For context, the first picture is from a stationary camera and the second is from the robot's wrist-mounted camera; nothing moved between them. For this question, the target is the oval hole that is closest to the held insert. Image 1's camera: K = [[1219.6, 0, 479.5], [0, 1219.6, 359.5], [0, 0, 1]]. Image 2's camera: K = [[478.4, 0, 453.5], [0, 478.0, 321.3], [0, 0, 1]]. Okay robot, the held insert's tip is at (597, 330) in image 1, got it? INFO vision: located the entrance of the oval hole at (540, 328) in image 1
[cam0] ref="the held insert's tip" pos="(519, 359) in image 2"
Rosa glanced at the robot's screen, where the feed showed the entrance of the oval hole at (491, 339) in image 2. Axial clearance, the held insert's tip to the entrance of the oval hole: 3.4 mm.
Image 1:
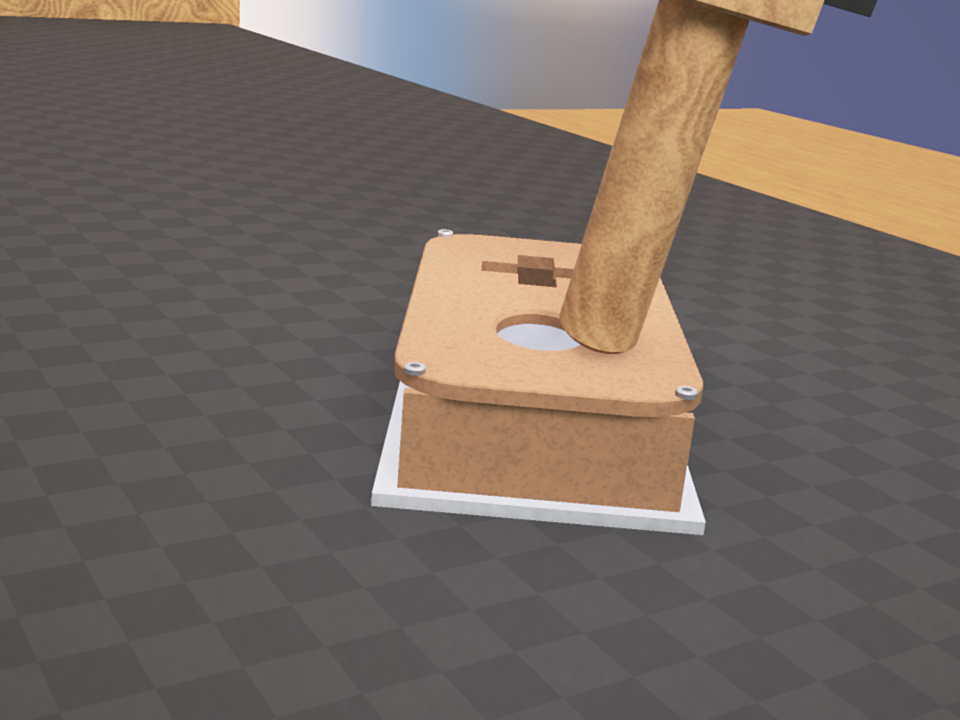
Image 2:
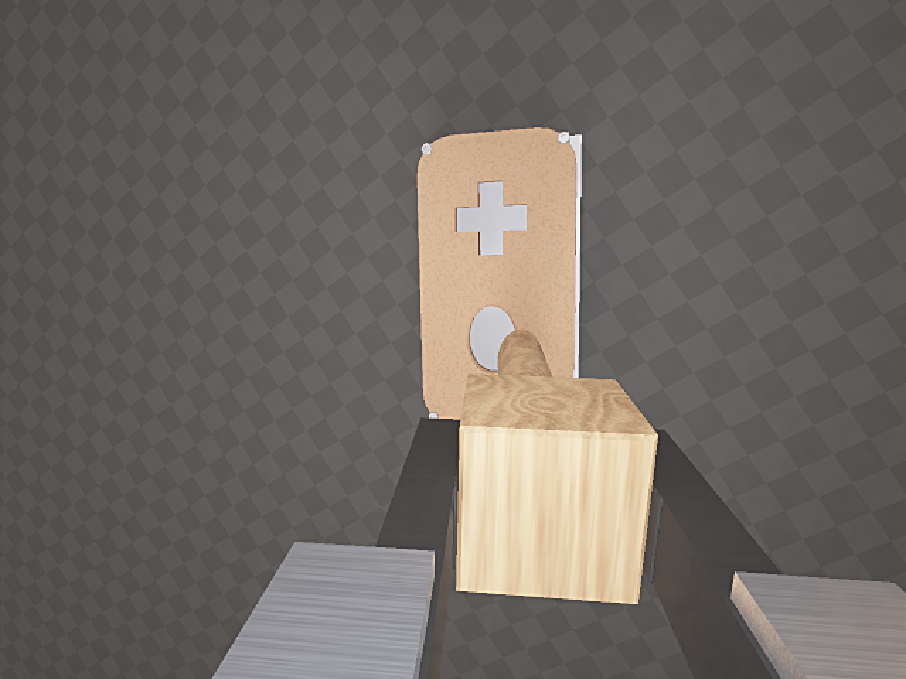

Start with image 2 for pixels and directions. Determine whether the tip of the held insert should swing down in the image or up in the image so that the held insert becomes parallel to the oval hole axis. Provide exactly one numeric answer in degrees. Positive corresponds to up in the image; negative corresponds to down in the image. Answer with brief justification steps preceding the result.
Tip at (519, 359)
50 mm back along its center line: (528, 400)
If it were straight, that would be at (502, 387)
The difference has a component of 11.5 px down in the image
At about 2.77 px/mm, that's 11.5 / 2.77 = 4.2 mm
Its tail end leans asin(4.2 / 50) = 5° that way, so its tip points up in the image
Answer: -5
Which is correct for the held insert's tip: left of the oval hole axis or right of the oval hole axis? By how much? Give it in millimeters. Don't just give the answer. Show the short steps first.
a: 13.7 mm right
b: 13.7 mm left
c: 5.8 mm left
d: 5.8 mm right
Tip at (519, 359), oval hole at (491, 339)
Gap along the axis ≈ 3.4 mm
Pushed straight in, it lands at (520, 357)
Its miss has a component of 29.6 px right
Scale that way ≈ 2.16 px/mm
Offset = 29.6 / 2.16 = 13.7 mm
Answer: a
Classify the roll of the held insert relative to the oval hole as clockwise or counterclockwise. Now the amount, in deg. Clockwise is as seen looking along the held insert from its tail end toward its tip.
3° clockwise
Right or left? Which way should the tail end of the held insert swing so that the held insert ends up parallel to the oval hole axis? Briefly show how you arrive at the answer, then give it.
Tip at (519, 359)
50 mm back along its center line: (528, 400)
If it were straight, that would be at (502, 387)
The difference has a component of 25.3 px right
At about 2.86 px/mm, that's 25.3 / 2.86 = 8.8 mm
Its tail end leans asin(8.8 / 50) = 10° that way, so its tip points left
Answer: left
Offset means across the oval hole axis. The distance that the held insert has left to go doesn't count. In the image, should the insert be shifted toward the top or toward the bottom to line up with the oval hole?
Toward the top
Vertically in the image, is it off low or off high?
Low
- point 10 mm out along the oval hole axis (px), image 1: (544, 290)
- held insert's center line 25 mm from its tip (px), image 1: (628, 237)
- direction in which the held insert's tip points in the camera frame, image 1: [-0.25, 0.87, 0.41]
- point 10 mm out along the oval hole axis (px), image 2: (487, 343)
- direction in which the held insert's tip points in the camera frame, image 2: [0.08, -0.21, 0.97]
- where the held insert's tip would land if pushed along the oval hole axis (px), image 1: (595, 344)
